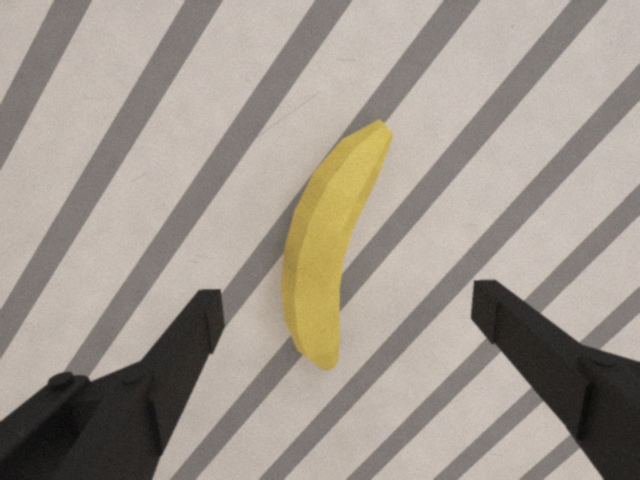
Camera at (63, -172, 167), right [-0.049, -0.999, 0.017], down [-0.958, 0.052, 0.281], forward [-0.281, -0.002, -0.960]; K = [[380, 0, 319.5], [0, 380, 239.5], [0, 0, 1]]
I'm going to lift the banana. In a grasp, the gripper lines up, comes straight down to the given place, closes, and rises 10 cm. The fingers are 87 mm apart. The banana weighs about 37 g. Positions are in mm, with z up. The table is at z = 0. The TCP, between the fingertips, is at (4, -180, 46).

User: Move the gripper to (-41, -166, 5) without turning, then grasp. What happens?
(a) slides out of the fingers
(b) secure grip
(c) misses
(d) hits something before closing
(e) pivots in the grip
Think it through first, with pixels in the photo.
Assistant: Open fingertips: (224, 355) and (403, 349)
Their height above the table: 5 mm
Way in: clear.
The fingers overlap it by 14 mm from their tips.
Width at the pads: 20 mm
Once gripped, the pads press on it about 10° from head-on.
Weight: about 37 g
Center of mass: (324, 255), 49 mm horizontally from the middle of where it's gripped
The pads can hold that.
Answer: b
